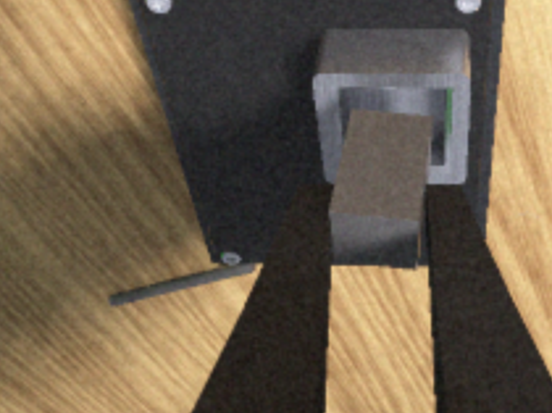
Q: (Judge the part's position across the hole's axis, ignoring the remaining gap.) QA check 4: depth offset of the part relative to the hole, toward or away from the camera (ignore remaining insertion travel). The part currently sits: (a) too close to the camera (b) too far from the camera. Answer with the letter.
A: a

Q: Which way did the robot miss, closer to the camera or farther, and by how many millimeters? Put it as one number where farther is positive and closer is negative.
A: -5 mm

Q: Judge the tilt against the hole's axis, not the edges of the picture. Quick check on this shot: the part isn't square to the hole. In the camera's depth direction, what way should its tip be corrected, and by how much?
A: Away from the camera, 6°

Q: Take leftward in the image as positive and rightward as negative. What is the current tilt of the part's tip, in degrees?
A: -5°

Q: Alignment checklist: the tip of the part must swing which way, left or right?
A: left

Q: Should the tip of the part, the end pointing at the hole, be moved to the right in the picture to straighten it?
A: No
